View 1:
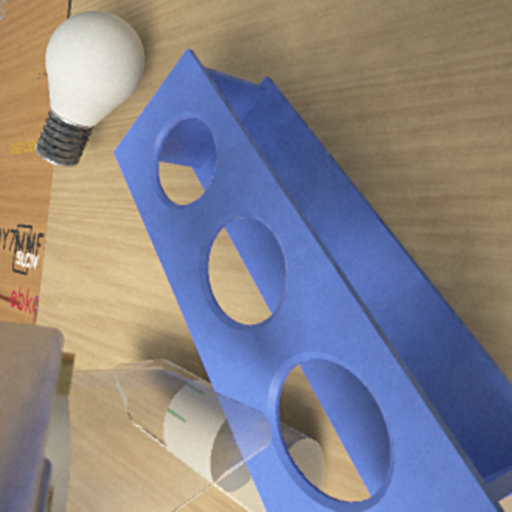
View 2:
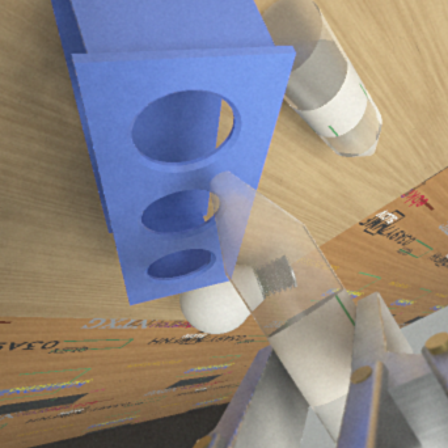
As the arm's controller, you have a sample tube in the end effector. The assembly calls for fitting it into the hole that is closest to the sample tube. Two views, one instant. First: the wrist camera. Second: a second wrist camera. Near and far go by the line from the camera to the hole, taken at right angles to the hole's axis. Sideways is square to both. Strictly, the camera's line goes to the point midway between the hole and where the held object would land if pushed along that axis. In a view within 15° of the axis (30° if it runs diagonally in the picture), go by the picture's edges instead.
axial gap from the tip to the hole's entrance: 12.7 mm
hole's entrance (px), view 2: (186, 135)
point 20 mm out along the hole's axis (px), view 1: (268, 444)

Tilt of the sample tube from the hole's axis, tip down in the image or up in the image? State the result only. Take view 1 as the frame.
down

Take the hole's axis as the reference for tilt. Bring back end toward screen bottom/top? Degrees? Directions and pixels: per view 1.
Toward screen bottom, 8°
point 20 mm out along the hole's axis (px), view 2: (208, 193)
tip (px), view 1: (263, 428)
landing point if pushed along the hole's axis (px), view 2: (205, 143)
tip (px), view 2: (219, 178)
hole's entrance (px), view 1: (324, 428)
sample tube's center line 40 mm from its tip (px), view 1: (91, 442)
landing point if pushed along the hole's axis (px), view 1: (297, 419)

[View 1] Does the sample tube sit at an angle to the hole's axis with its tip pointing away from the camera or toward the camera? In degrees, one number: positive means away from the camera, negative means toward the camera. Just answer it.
-19

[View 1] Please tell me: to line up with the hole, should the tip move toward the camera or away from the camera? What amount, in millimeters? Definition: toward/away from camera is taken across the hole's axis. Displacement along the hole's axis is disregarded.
toward, 6.7 mm

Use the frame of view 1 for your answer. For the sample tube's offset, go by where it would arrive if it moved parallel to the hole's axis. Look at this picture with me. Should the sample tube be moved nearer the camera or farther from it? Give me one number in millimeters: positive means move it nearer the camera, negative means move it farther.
+6.7 mm

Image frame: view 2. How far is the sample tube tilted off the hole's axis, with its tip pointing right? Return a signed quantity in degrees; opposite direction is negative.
-12

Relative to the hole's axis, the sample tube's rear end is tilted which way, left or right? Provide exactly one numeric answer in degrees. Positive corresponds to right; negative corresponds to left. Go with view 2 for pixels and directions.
+12
